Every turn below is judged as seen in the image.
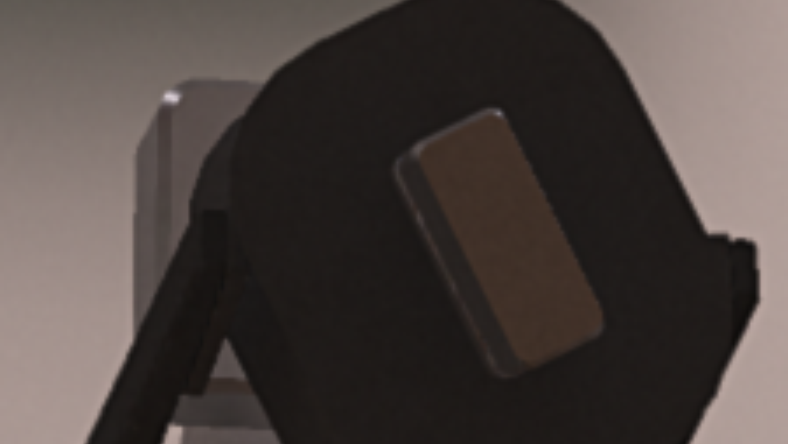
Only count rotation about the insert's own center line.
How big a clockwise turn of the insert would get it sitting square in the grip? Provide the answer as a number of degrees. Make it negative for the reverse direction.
29
